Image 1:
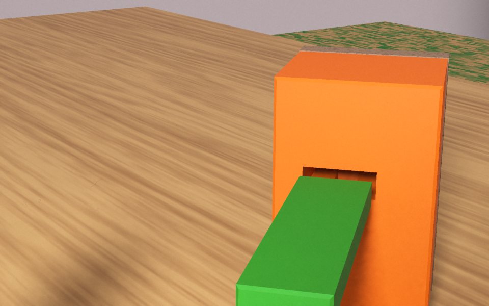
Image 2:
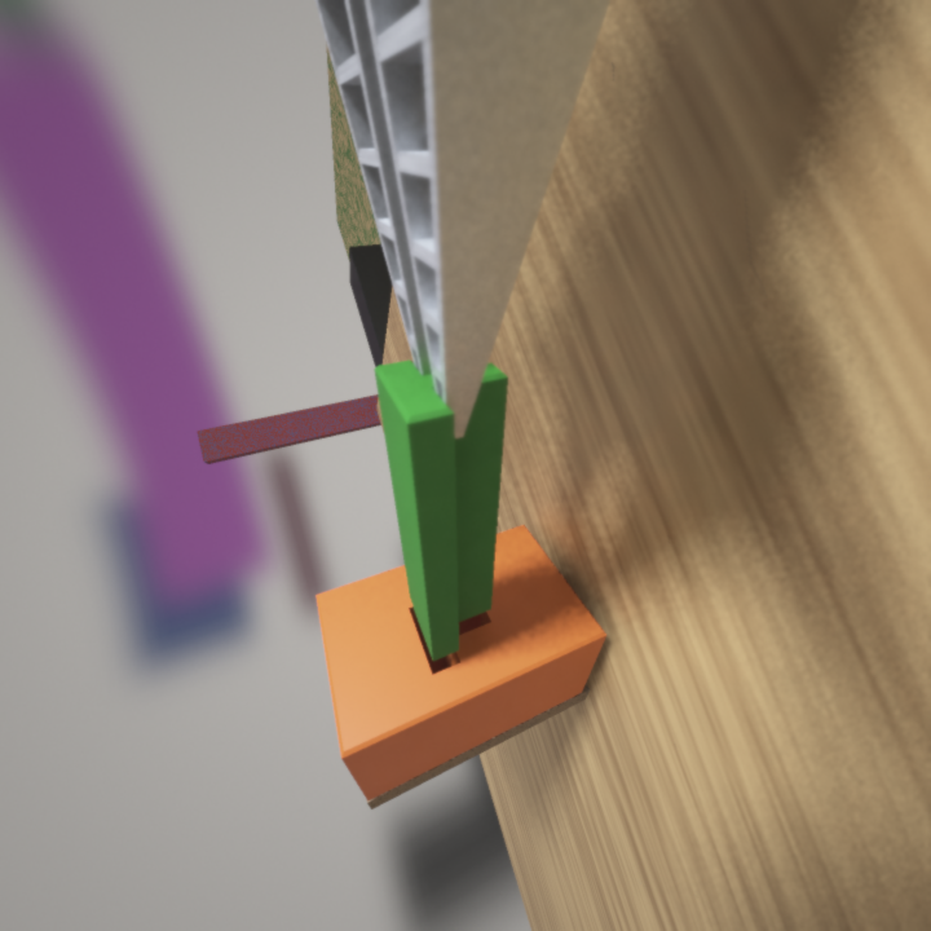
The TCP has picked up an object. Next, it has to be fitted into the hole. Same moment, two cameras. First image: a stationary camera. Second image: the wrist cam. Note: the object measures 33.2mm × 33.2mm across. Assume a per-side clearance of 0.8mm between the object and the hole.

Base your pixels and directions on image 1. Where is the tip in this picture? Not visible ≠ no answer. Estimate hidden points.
x=334, y=212
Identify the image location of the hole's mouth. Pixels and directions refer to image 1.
x=338, y=204
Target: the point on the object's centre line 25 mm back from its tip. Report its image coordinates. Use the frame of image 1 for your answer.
x=326, y=232
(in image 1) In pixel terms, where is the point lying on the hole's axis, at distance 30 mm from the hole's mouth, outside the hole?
x=328, y=227
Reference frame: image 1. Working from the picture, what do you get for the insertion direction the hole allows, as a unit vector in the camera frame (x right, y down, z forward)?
[0.24, -0.29, 0.93]
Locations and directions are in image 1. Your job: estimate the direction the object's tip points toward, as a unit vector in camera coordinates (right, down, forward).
[0.24, -0.29, 0.93]
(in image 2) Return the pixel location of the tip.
x=454, y=615
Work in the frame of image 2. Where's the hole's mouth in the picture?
x=454, y=625
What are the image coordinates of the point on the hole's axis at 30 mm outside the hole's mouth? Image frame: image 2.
x=452, y=588
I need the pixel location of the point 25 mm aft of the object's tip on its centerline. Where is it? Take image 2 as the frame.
x=453, y=582
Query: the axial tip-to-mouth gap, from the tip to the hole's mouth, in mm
9.3
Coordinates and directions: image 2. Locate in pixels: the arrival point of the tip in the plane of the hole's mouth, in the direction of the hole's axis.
x=454, y=625
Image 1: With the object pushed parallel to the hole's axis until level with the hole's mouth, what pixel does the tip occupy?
x=337, y=205
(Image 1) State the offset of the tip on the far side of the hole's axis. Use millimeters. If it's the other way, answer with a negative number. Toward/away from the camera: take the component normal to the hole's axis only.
0.4
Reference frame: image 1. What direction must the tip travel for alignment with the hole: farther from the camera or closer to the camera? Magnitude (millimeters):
0.4 mm closer
